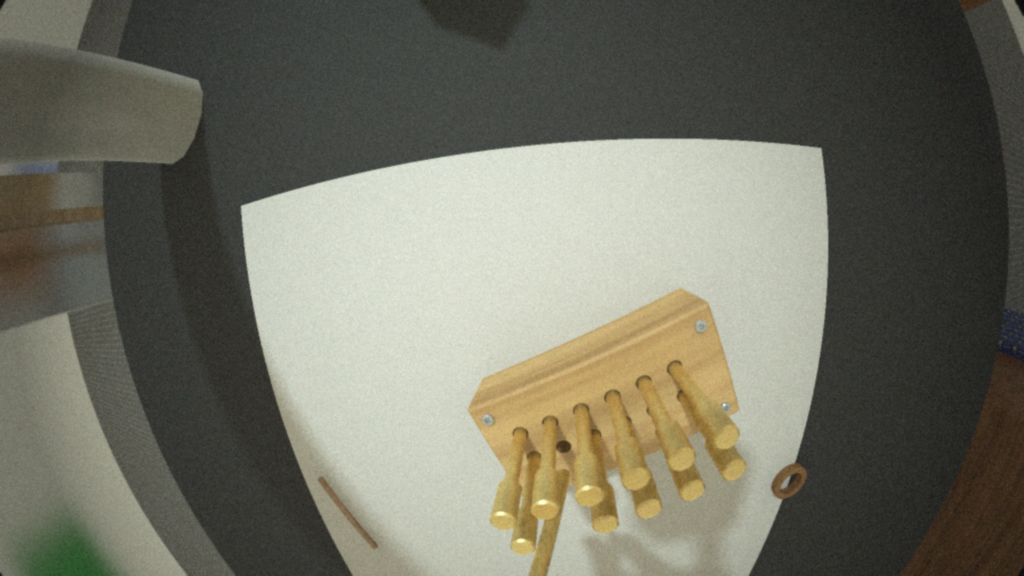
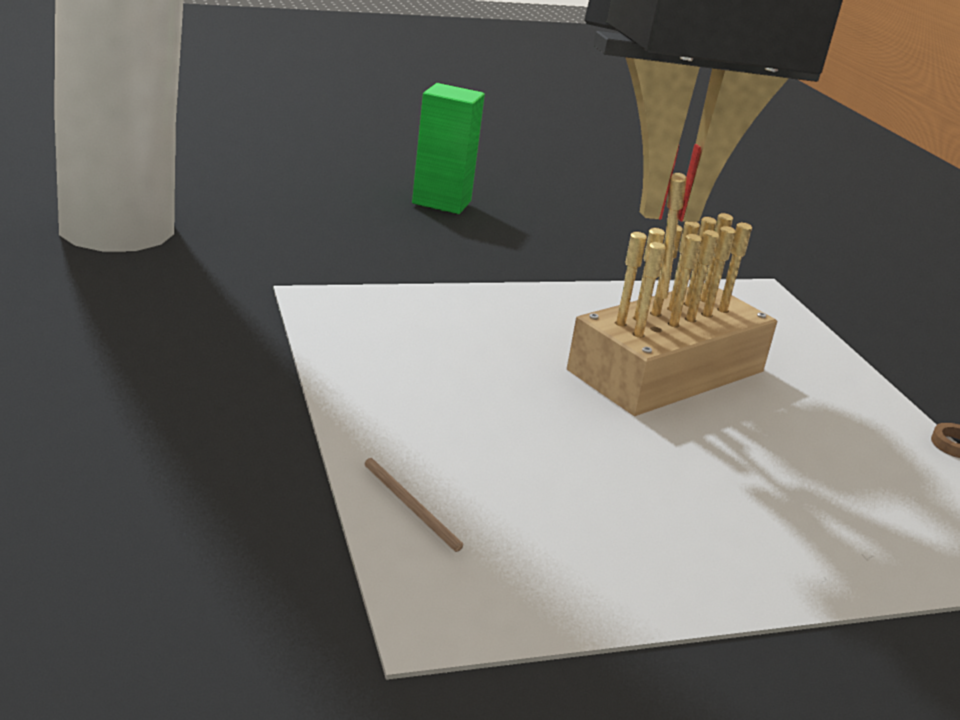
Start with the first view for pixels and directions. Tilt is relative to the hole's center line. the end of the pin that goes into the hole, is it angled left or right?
right

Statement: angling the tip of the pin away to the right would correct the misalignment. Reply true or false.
false

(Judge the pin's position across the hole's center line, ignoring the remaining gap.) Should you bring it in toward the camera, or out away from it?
Out away from it

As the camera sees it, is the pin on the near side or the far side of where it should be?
the near side

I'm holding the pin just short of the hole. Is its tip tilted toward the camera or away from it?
Toward the camera.

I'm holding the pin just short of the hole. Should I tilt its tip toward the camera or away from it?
Away from the camera.

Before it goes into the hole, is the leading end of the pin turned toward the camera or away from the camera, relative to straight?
toward
